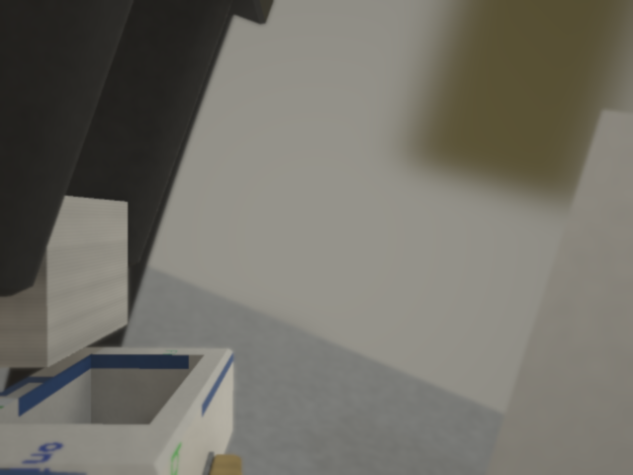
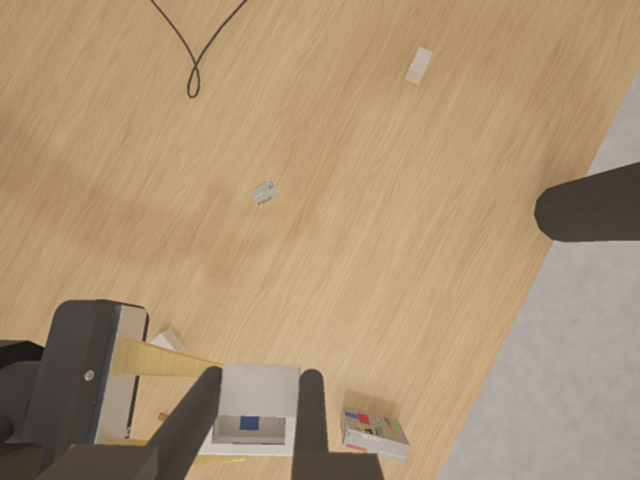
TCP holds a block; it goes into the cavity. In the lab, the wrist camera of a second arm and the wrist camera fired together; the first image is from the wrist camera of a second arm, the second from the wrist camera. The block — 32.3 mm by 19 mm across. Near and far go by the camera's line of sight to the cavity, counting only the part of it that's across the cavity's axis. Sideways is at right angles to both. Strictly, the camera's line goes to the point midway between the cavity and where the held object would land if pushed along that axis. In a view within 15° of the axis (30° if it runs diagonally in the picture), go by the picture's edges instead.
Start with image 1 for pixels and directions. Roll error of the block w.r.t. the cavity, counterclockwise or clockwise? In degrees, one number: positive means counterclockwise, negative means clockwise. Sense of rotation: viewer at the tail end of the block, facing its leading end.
-1
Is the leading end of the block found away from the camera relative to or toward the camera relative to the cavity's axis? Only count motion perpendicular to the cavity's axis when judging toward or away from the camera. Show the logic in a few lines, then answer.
Image 1: leading end at [40, 341], cavity at [114, 382]
Image 2: leading end at [267, 384], cavity at [249, 418]
Let g be the gap along the axis, d the offset away from image 1's camera, and s the offset to the right in image 1
s ≈ -11.2 mm
In image 1 it looks 7.9 mm out along the axis: 0.96 g + 0.28 d + 0.02 s = 7.9
In image 2 it looks -15.6 mm out along the axis: 0.24 g - 0.88 d + 0.4 s = -15.6
Solving: g = 4.4 mm, d = 13.8 mm
Answer: Away
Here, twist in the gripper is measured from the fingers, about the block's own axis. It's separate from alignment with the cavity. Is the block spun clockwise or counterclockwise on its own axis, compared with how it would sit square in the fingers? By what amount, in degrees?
0 deg
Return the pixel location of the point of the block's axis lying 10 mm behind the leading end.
[39, 284]
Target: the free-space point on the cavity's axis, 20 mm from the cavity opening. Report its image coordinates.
[113, 256]
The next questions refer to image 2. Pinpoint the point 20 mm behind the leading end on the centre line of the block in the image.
[261, 389]
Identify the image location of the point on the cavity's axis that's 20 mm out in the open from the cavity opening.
[241, 428]
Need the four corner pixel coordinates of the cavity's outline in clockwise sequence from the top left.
[216, 393], [286, 394], [285, 445], [210, 443]
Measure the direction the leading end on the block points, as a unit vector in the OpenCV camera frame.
[0.00, 0.32, 0.95]
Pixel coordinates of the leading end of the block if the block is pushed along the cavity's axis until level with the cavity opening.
[268, 383]
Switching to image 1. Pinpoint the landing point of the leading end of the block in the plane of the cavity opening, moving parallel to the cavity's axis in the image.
[40, 367]
